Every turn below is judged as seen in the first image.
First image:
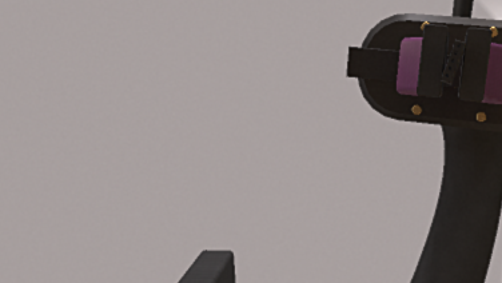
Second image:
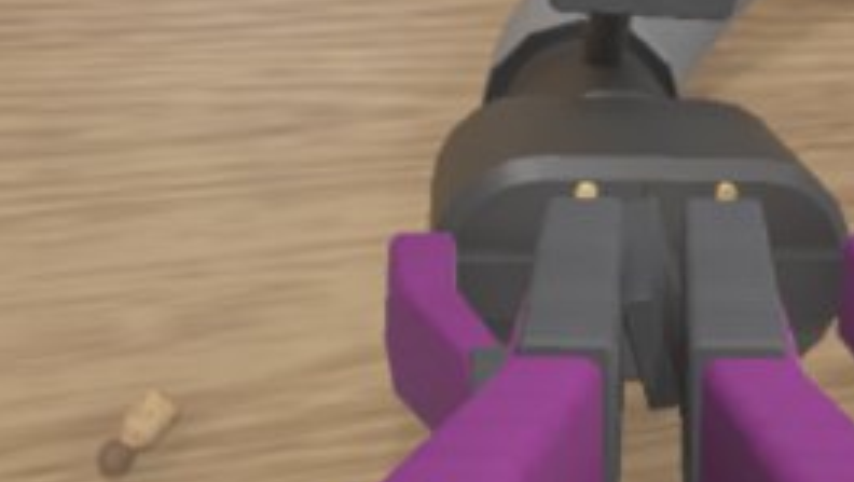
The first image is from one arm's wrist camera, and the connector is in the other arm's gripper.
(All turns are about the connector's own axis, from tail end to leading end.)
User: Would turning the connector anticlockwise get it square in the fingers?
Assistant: Yes
